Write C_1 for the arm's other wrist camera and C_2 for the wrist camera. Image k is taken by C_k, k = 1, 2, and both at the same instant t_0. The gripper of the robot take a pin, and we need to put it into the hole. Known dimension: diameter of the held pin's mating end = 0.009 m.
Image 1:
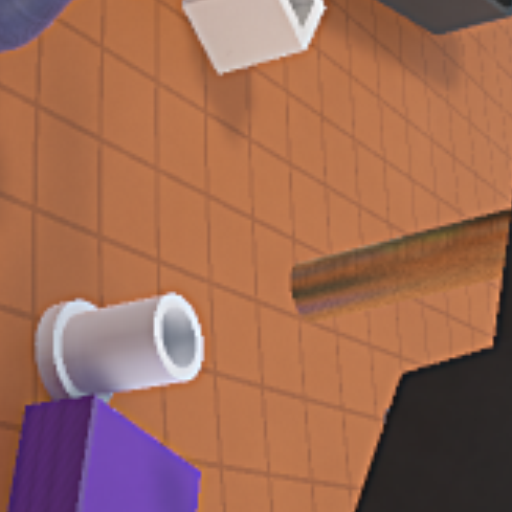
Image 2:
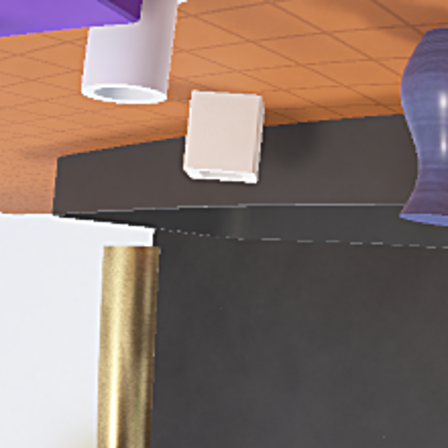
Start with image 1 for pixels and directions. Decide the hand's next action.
Swing the pin's back end 2° toward the bottom of the picture, pivoting on its tip. Shift the pin 3 mm toward the bottom of the picture and 2 mm to the far side. Then push it straight in.
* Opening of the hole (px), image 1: (179, 337)
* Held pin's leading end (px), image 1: (305, 292)
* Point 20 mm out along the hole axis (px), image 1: (290, 316)
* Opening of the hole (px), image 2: (123, 94)
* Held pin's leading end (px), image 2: (131, 246)
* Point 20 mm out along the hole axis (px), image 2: (110, 216)
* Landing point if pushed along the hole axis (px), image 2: (147, 95)
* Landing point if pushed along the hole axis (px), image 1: (167, 319)
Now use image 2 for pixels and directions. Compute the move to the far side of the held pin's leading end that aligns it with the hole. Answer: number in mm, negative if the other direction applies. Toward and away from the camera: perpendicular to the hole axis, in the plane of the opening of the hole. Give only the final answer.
+1
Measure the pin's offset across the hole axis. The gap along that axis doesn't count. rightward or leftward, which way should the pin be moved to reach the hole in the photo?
leftward
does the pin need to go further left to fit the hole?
yes
